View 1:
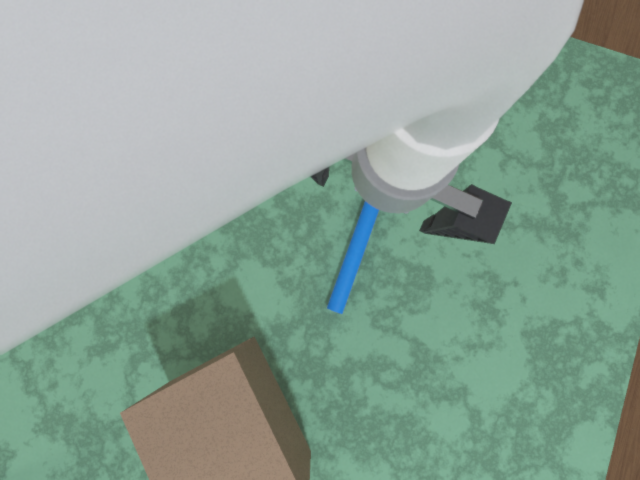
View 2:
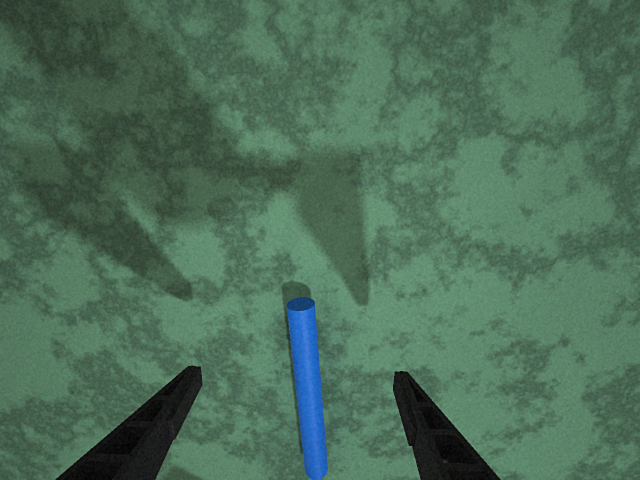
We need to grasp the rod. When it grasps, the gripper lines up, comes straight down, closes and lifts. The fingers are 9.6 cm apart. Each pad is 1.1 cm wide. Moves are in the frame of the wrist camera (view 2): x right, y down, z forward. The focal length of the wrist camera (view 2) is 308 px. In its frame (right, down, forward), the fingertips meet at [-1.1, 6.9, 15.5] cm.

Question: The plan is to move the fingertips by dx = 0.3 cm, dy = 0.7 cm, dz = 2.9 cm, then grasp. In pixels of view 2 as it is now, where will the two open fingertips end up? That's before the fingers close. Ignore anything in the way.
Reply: [225, 365] and [387, 370]

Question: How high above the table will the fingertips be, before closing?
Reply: 1.4 cm

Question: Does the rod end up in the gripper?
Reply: No.
